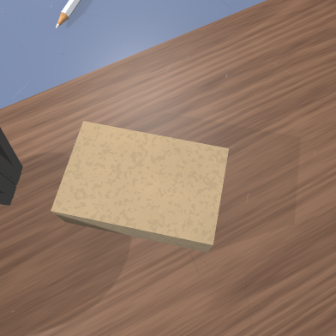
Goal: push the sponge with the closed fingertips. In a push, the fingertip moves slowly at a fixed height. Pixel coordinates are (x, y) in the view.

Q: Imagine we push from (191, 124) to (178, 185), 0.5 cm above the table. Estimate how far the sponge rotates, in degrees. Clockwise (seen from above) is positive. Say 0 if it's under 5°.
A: 23
